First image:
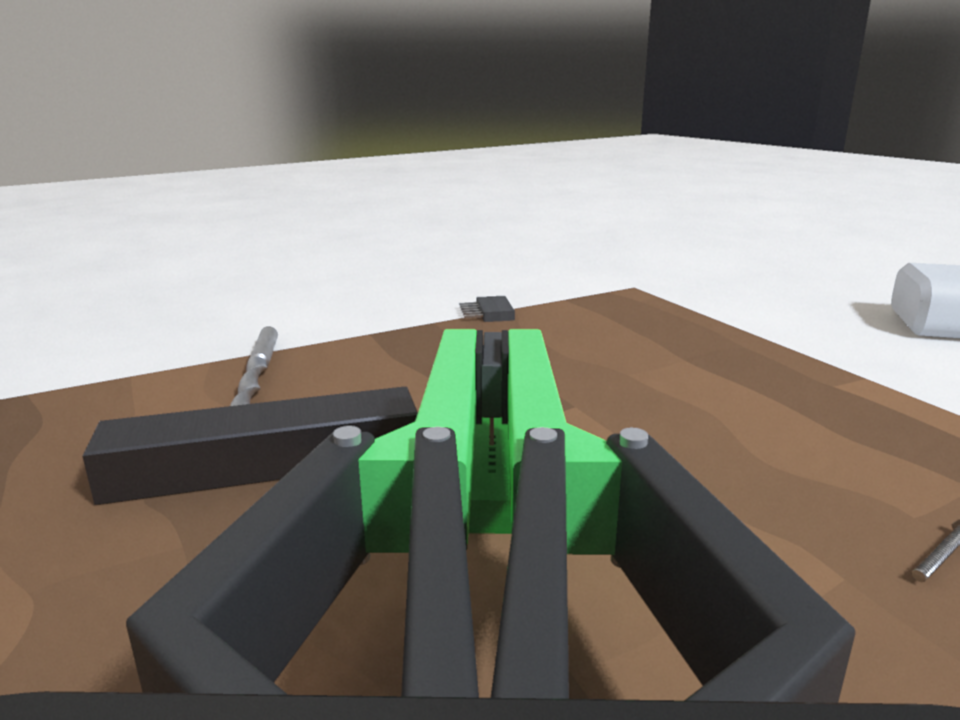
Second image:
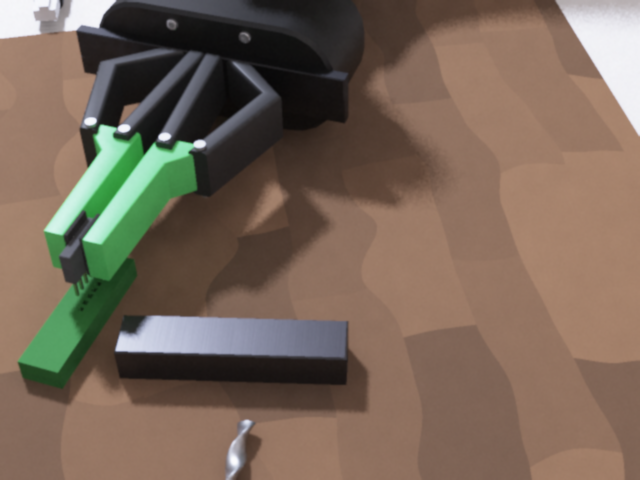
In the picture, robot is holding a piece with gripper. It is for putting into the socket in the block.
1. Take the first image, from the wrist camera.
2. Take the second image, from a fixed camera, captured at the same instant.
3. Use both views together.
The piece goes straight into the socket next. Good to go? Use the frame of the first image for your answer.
Yes. It's lined up and straight, so push it straight in.
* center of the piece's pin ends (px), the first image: [491, 427]
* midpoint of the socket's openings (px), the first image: [492, 452]
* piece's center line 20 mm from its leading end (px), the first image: [492, 354]
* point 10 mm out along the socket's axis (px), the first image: [492, 417]
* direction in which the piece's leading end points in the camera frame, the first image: [0.00, 0.92, 0.38]
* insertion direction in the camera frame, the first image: [0.01, 0.92, 0.38]
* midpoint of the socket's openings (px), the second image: [92, 292]
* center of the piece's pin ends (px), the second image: [89, 279]
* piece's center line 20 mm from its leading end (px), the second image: [79, 240]
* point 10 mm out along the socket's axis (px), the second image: [87, 274]
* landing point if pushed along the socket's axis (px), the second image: [92, 292]
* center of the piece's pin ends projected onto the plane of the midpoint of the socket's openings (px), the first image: [491, 452]
